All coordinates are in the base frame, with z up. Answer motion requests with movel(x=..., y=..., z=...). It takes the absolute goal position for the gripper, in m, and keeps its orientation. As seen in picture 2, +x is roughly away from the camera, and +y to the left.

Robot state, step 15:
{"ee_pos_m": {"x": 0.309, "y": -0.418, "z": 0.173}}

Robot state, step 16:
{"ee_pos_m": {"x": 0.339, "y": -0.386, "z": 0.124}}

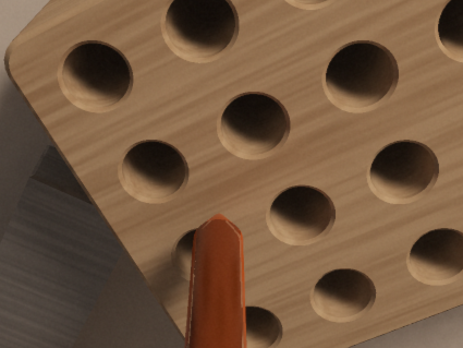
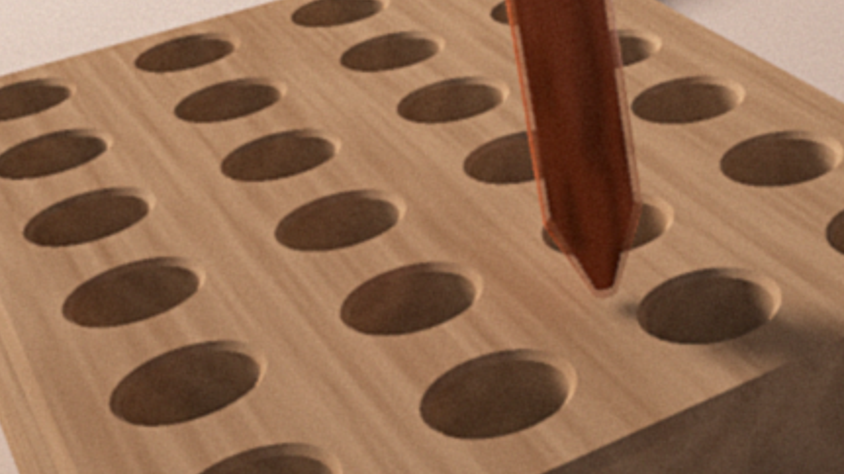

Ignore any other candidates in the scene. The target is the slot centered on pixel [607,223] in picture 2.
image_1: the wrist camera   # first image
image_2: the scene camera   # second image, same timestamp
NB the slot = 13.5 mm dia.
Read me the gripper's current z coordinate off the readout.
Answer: 0.124

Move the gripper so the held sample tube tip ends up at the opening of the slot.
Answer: movel(x=0.357, y=-0.387, z=0.123)
